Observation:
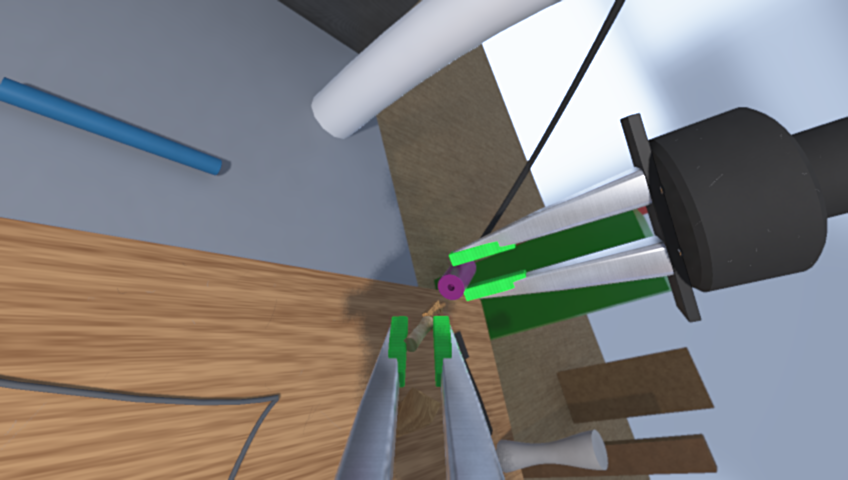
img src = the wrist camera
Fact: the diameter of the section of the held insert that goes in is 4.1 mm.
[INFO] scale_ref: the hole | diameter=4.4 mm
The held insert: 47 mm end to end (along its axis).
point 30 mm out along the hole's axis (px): (436, 310)
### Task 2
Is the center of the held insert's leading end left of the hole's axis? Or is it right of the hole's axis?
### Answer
left
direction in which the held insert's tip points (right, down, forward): [0.35, -0.23, 0.91]
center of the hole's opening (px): (450, 287)
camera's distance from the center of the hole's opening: 22.2 cm
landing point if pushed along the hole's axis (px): (448, 294)
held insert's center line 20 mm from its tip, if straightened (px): (431, 321)
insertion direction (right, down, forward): [0.32, -0.27, 0.91]
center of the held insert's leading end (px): (442, 304)
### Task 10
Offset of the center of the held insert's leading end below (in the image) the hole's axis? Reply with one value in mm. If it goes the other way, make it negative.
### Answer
4.7
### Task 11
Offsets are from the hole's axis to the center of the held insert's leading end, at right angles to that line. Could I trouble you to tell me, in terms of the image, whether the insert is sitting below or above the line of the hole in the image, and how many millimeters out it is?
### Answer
Below, 4.7 mm
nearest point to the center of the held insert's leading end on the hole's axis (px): (444, 297)
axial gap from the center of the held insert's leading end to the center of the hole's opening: 13.7 mm
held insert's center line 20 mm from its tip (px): (430, 319)
